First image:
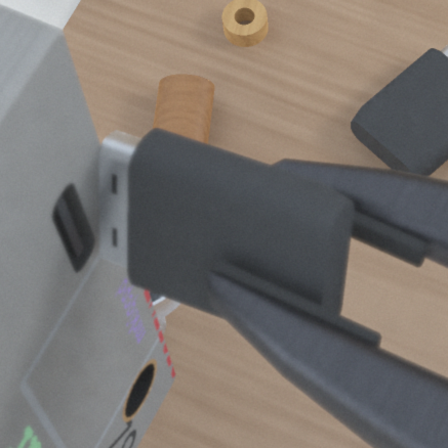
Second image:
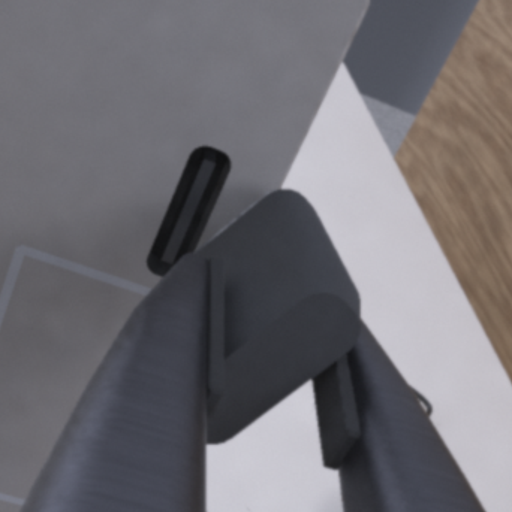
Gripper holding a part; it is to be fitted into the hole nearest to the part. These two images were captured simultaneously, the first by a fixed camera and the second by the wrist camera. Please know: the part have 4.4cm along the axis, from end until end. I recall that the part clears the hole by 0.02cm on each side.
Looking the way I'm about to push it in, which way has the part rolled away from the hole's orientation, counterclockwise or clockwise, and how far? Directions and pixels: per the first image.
Clockwise, 28°.
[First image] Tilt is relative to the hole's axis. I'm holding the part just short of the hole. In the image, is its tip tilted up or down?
Down
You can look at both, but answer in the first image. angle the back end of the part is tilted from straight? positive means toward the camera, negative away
+5°
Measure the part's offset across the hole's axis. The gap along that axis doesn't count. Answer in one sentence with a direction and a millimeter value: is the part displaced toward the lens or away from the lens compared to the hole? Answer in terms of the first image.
It is displaced 4.5 mm away from the lens.
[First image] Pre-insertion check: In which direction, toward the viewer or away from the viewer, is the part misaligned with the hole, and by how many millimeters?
Away from the viewer, 4.5 mm
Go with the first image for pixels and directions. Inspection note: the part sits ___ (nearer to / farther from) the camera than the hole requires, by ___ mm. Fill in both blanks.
Farther from, 4.5 mm
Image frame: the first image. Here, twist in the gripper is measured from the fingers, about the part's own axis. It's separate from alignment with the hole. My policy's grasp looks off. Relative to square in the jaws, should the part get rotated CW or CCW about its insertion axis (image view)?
CCW
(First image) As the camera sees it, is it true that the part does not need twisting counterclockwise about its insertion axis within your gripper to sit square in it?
No
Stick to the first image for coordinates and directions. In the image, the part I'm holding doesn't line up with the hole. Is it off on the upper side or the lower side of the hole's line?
upper
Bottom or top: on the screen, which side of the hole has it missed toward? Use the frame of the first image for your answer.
top
